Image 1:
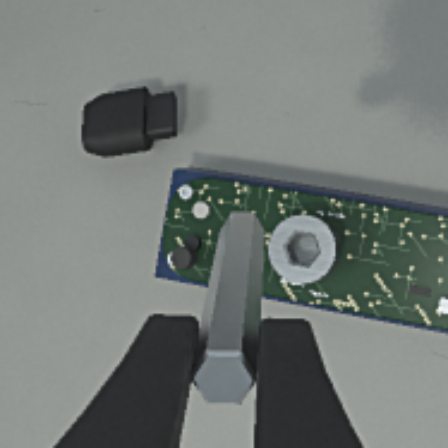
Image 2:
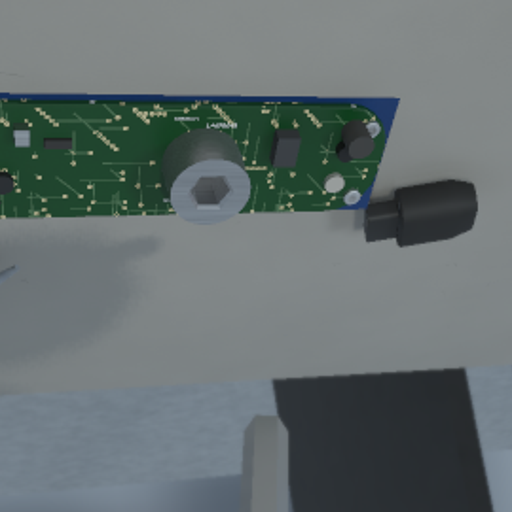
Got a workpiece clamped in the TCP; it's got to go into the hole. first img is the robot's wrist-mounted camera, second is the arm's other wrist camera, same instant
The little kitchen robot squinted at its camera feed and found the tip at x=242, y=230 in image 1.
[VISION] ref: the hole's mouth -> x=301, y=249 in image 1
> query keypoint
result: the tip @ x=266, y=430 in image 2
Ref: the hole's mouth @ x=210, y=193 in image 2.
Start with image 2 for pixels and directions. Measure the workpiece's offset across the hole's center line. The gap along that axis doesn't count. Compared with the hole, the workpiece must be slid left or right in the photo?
Right
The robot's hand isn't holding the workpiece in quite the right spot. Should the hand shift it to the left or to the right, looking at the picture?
It should shift it to the right.
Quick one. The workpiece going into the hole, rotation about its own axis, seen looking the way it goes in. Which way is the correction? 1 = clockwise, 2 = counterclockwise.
1
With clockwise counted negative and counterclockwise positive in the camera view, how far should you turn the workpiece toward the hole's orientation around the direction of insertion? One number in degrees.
-6°
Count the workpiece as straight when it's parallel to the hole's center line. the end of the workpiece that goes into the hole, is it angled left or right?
right
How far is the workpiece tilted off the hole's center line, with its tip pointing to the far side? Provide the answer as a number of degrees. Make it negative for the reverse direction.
23
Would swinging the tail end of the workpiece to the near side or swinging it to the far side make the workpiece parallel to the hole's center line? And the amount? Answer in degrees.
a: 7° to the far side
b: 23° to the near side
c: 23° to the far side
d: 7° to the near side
c
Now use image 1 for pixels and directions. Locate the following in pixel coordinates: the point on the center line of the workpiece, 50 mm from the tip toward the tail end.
x=227, y=343
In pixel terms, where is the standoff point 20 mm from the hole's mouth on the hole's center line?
x=284, y=246
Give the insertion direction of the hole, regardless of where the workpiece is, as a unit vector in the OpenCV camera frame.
[0.21, 0.00, 0.98]
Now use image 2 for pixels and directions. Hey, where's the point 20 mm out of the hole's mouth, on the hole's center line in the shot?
x=229, y=253
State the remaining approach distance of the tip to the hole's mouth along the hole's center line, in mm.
67.4 mm
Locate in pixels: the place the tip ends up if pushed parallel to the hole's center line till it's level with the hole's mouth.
x=198, y=198
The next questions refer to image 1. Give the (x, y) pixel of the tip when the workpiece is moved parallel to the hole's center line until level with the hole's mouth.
x=312, y=245
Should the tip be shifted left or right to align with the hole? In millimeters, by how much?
Left, 2.9 mm
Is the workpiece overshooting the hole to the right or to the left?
right
